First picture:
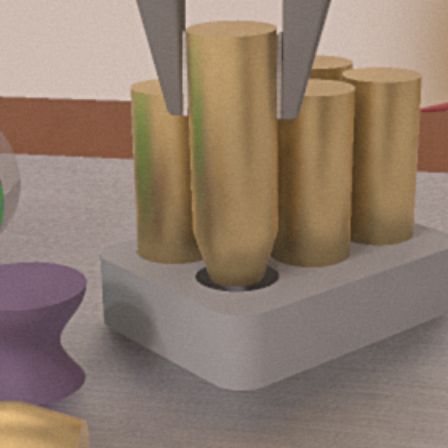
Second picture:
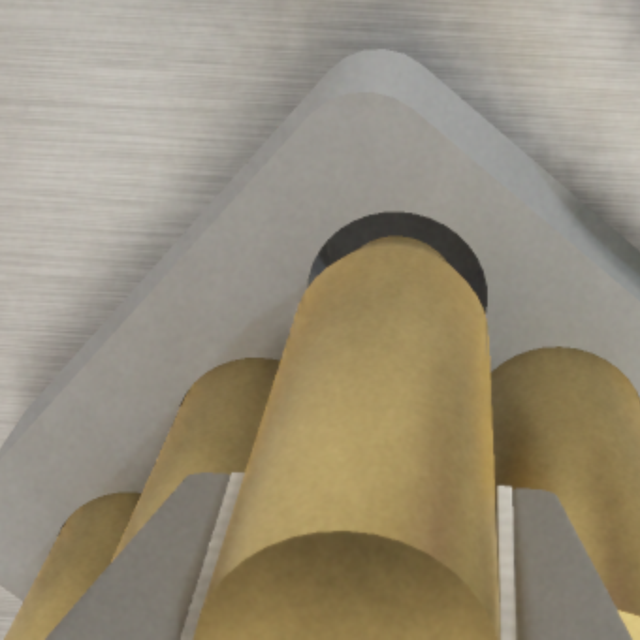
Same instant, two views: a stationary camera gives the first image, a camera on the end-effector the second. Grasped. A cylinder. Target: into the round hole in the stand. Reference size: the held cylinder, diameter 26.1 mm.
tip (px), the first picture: [236, 275]
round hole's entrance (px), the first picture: [237, 275]
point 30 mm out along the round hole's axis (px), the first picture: [236, 183]
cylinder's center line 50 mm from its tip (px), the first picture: [233, 119]
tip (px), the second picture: [397, 290]
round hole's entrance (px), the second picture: [397, 296]
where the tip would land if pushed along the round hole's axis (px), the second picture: [397, 289]
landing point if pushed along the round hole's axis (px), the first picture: [236, 277]
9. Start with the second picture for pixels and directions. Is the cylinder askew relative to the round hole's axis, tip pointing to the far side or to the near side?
far side
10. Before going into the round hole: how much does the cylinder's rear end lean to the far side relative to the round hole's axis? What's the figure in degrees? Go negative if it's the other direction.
-2
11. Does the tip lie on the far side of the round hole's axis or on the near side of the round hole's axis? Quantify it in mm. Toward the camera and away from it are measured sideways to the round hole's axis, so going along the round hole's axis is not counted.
near side, 1.0 mm
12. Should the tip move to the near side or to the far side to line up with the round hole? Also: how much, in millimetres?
far side, 1.0 mm
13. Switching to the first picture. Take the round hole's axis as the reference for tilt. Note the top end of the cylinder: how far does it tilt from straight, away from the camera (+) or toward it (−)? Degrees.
-2°
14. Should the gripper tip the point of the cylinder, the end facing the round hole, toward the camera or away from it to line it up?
Toward the camera
